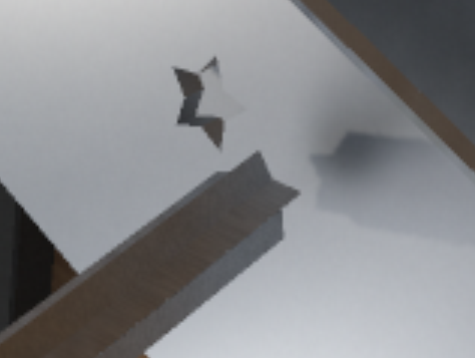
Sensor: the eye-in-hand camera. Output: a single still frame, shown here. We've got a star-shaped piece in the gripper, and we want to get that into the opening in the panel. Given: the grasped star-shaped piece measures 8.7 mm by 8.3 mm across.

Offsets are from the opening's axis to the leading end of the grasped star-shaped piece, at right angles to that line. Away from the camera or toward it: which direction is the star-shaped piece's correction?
Away from the camera.
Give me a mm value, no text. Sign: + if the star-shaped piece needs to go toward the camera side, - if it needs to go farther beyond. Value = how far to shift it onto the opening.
-6.1
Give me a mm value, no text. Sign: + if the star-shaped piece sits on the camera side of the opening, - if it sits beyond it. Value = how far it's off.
6.1
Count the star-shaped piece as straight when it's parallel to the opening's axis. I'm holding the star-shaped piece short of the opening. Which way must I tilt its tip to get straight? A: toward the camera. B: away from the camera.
A
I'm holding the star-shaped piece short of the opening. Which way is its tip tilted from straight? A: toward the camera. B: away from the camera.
B
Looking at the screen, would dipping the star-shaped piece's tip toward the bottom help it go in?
Yes
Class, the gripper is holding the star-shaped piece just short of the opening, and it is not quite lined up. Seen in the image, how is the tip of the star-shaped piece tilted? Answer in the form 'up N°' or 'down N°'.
up 7°
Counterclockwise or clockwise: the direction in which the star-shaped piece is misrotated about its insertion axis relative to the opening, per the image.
counterclockwise
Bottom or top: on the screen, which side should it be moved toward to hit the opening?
top
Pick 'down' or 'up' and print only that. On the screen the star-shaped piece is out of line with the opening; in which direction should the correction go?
up
